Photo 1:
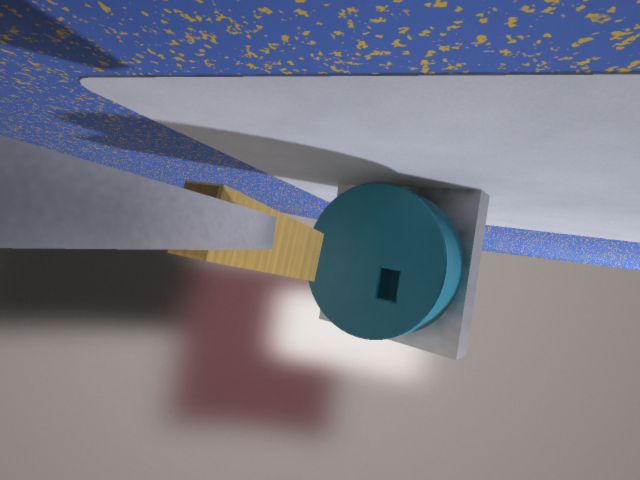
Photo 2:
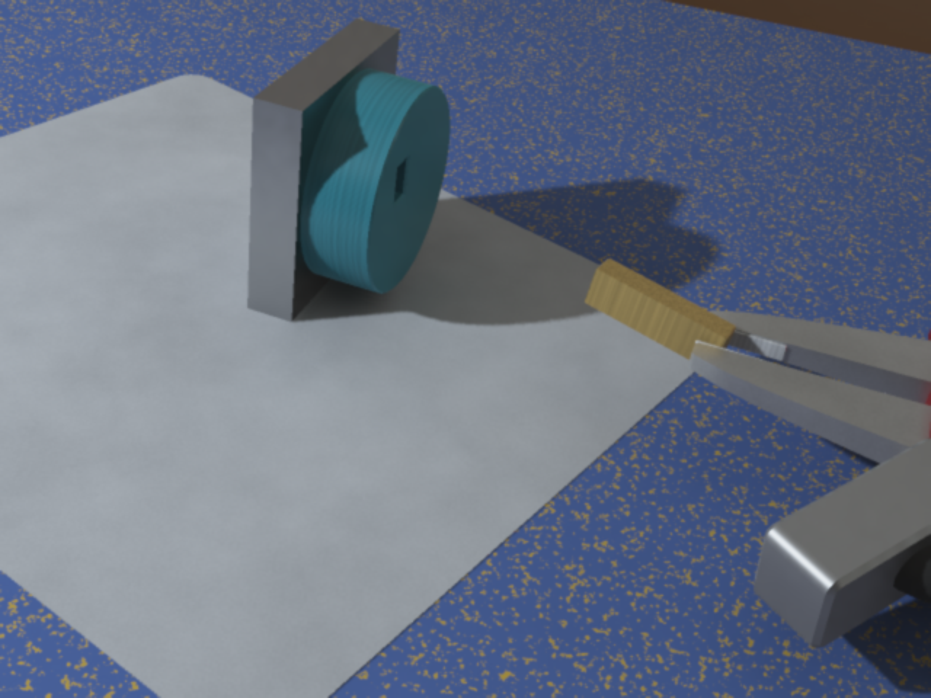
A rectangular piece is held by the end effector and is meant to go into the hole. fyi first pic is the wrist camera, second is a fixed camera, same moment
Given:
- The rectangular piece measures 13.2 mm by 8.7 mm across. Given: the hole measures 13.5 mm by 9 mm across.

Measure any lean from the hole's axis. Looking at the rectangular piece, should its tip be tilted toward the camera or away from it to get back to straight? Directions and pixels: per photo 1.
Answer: toward

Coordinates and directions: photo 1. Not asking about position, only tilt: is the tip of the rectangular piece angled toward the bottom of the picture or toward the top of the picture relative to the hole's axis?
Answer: Down

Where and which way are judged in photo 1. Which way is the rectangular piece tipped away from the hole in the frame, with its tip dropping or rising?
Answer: dropping

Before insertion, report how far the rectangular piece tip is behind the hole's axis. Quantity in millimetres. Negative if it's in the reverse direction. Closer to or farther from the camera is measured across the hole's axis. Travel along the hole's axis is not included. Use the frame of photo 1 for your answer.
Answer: -9

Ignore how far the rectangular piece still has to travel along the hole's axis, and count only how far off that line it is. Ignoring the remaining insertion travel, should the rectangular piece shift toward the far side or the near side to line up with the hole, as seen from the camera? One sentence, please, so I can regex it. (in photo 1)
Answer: It should shift toward the far side.

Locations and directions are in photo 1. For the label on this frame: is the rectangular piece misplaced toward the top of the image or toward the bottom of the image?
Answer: Top
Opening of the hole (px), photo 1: (387, 284)
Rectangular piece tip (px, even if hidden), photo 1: (305, 255)
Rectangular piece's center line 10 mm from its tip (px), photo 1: (288, 249)
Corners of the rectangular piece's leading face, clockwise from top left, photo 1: (298, 231), (322, 235), (313, 279), (289, 274)
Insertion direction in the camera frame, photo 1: [0.59, 0.09, 0.80]
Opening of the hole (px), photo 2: (401, 181)
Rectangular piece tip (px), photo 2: (596, 279)
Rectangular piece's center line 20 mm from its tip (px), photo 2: (652, 310)
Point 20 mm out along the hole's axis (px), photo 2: (459, 198)
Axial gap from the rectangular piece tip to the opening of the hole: 70 mm
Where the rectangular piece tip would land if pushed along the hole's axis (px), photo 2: (389, 219)
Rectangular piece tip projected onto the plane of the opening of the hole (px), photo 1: (407, 264)

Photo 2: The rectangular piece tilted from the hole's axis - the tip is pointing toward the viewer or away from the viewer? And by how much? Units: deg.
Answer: 7 degrees away

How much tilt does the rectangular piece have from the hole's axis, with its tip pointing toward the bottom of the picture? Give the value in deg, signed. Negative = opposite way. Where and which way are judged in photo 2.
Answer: -12

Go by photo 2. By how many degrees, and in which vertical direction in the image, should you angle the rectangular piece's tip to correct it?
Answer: 12° down
